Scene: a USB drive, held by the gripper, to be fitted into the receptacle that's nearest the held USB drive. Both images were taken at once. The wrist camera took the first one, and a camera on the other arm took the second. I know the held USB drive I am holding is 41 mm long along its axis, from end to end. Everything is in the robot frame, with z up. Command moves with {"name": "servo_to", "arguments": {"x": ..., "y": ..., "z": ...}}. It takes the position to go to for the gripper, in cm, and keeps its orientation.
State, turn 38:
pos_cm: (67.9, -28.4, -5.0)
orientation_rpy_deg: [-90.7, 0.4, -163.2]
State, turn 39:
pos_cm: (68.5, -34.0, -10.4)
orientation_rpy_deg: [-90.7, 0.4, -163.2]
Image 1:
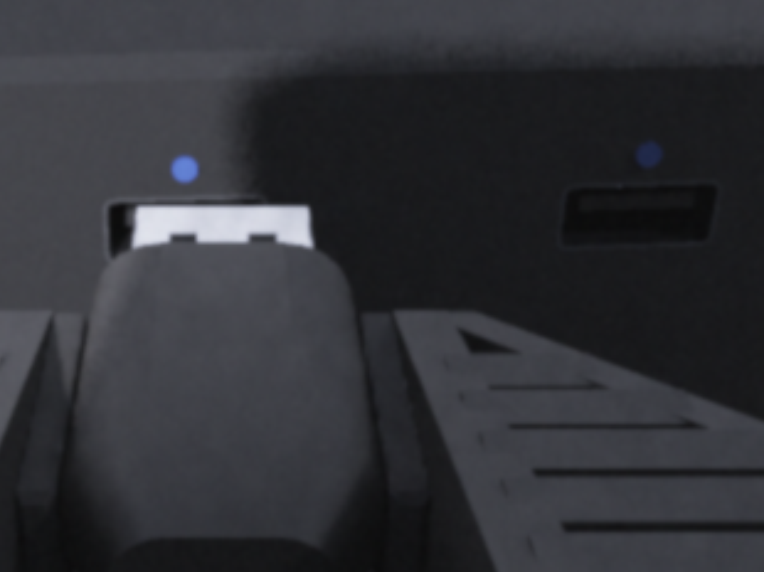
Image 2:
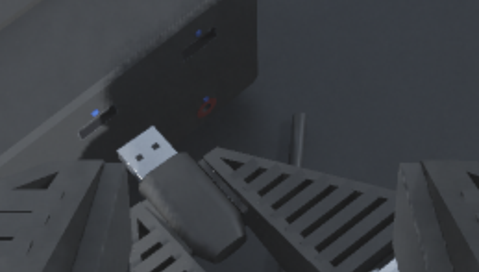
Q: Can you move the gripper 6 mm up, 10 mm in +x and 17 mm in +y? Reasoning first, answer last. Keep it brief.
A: Now at (68.5, -34.0, -10.4)
Move by (1.0, 1.7, 0.6)
x: 68.5 + 1.0 = 69.5
y: -34.0 + 1.7 = -32.3
z: -10.4 + 0.6 = -9.8
Answer: {"name": "servo_to", "arguments": {"x": 69.5, "y": -32.3, "z": -9.8}}
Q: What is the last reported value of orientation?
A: [-90.7, 0.4, -163.2]
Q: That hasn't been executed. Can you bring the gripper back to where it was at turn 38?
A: {"name": "servo_to", "arguments": {"x": 67.9, "y": -28.4, "z": -5.0}}
